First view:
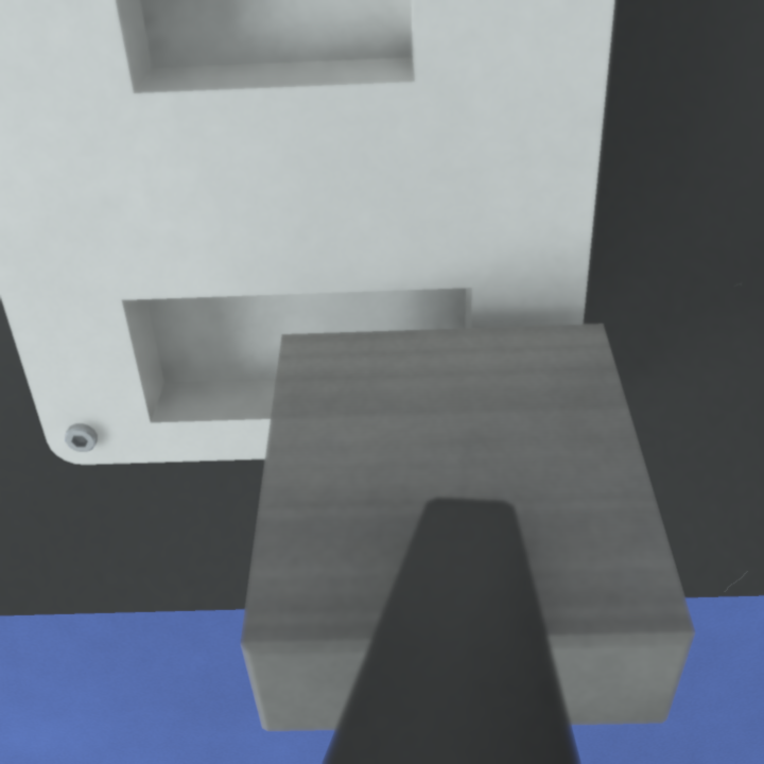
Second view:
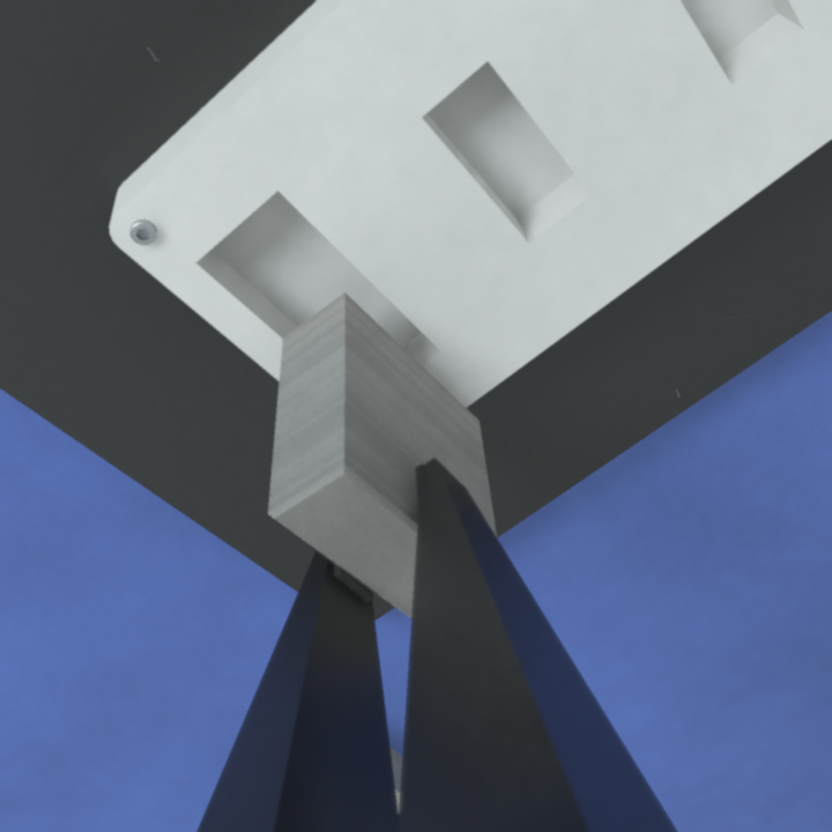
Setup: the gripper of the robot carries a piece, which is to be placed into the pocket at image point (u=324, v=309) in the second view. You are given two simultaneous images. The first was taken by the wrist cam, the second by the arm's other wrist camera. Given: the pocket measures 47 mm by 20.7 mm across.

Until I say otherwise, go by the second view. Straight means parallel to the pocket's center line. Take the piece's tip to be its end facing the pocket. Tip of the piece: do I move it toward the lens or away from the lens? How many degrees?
Away from the lens, 4°
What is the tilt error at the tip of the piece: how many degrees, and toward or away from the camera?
4° toward the camera
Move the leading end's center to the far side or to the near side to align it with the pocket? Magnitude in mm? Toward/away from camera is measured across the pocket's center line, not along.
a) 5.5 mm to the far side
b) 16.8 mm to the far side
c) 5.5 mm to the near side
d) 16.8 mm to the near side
d
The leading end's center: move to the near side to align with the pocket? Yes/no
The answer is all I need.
Yes
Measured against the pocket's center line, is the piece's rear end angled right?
No
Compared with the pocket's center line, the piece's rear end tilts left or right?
Left
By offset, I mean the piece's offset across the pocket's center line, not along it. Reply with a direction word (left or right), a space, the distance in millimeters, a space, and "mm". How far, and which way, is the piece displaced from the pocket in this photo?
right 9.4 mm
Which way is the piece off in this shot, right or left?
It's off to the right.
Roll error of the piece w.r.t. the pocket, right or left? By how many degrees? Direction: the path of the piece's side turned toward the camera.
0 deg
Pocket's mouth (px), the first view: (303, 358)
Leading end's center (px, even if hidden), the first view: (441, 371)
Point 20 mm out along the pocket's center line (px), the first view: (290, 448)
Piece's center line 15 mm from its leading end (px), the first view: (447, 448)
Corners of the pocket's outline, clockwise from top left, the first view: (121, 300), (472, 287), (470, 412), (150, 422)
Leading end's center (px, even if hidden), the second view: (385, 378)
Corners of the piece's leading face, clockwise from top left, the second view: (289, 335), (344, 295), (473, 417), (420, 451)
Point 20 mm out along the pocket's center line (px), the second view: (332, 366)
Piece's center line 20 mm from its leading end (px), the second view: (388, 445)
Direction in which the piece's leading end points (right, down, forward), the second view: [-0.05, -0.65, 0.76]
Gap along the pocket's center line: 2.4 mm
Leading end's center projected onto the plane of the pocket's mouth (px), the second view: (383, 371)
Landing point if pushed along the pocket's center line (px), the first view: (440, 361)
